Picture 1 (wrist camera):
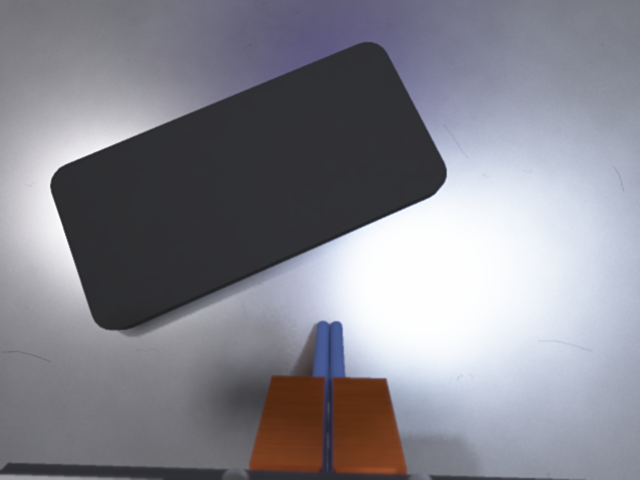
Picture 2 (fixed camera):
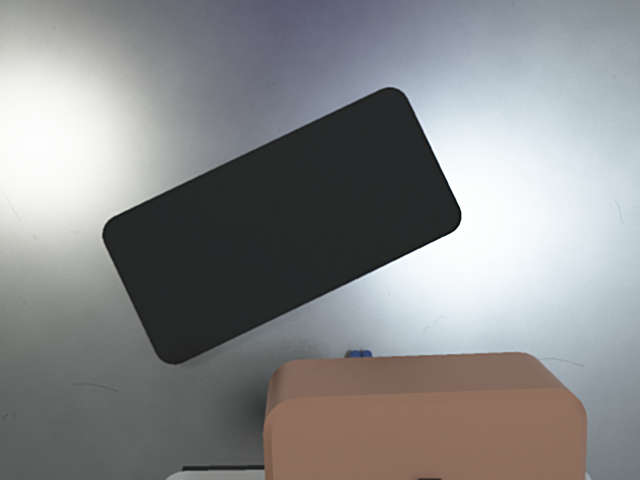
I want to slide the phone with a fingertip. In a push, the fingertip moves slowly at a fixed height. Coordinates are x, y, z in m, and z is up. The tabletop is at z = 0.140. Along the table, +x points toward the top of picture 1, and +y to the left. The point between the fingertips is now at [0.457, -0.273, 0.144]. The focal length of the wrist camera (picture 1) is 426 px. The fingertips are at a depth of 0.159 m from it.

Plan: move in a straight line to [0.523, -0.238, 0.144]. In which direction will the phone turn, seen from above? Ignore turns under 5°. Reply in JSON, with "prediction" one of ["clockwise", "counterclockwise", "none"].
{"prediction": "none"}

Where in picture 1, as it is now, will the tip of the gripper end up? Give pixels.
[243, 174]

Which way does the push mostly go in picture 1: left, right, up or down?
up
